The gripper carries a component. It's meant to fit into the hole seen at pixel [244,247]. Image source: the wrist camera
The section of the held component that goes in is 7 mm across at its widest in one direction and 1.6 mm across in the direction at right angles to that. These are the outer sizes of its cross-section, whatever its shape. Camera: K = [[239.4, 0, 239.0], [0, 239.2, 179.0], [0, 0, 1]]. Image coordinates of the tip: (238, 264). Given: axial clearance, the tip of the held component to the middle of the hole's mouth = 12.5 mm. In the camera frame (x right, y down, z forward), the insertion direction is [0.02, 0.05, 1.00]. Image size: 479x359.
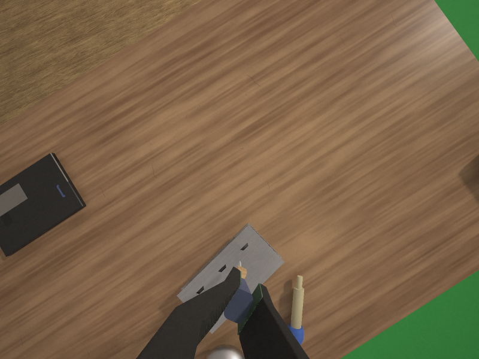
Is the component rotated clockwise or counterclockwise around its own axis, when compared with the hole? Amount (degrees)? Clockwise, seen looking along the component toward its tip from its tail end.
Can't tell exactly from this view: somewhere between 1° clockwise and 27° counterclockwise. I'd look again from closer, or from another side.

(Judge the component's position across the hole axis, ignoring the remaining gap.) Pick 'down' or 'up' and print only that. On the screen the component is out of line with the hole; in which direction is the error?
down

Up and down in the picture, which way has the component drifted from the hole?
Down

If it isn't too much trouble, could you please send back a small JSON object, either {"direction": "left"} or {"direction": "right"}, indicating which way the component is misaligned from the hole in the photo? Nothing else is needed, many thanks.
{"direction": "left"}

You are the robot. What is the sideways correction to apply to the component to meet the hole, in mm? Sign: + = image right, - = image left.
+4.5 mm

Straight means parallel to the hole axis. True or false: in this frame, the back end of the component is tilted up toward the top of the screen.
False

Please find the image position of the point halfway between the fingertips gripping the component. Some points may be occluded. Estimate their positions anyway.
(239, 293)

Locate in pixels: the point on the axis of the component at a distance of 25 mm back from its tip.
(238, 278)

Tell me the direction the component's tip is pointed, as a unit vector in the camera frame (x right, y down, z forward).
[0.00, 0.00, 1.00]

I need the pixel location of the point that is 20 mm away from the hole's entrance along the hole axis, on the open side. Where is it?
(244, 253)

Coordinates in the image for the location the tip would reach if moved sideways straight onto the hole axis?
(244, 250)

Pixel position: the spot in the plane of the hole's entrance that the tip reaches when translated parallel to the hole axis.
(239, 260)
